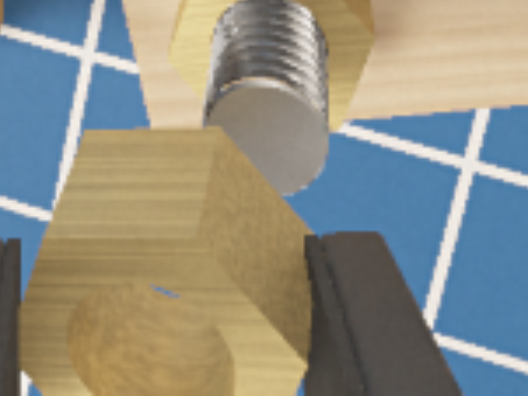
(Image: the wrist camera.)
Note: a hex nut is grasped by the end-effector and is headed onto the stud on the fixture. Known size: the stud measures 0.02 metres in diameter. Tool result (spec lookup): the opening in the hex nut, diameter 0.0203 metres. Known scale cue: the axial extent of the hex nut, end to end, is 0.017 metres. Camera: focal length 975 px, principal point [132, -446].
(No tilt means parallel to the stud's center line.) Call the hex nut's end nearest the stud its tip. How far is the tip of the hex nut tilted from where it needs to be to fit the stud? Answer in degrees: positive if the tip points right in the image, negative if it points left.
+4°
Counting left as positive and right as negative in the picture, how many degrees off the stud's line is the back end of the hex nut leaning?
4°
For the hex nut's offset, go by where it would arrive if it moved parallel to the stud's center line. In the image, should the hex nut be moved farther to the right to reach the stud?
Yes
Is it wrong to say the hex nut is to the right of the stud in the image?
Yes
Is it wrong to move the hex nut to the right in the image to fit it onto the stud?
No
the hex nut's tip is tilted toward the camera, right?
yes
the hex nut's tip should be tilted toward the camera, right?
no
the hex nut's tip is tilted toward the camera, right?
yes
